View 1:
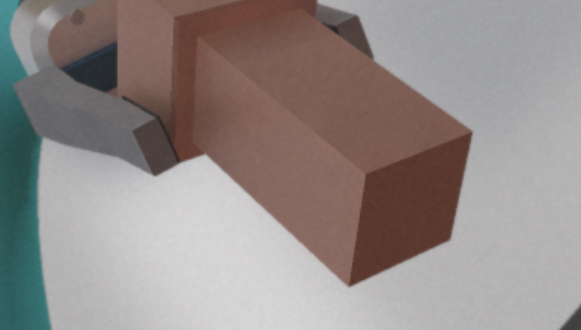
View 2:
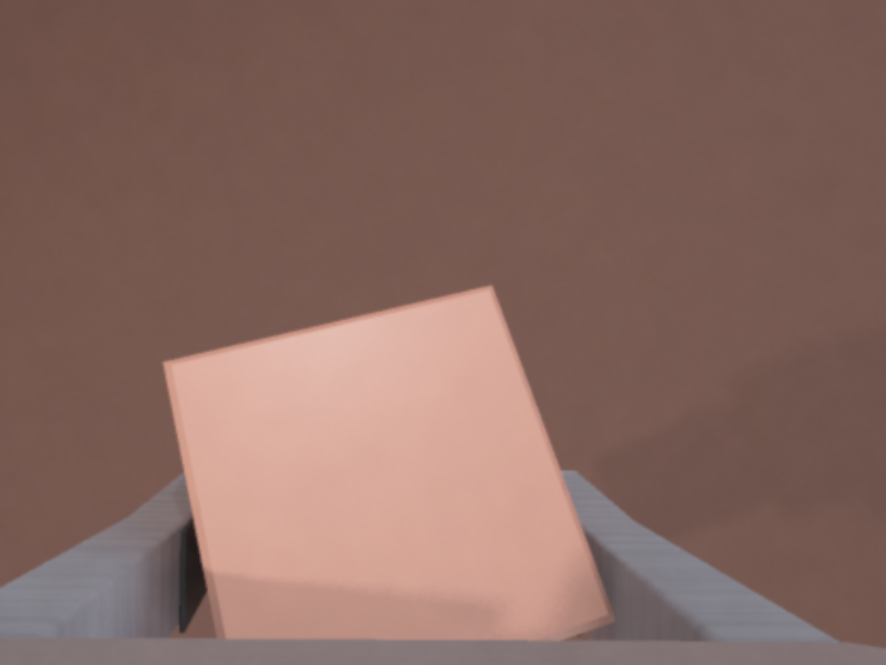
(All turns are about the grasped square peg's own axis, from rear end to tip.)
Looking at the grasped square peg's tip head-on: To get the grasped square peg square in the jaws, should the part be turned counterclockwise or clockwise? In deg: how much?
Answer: counterclockwise, 17°
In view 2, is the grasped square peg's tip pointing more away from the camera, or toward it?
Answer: away
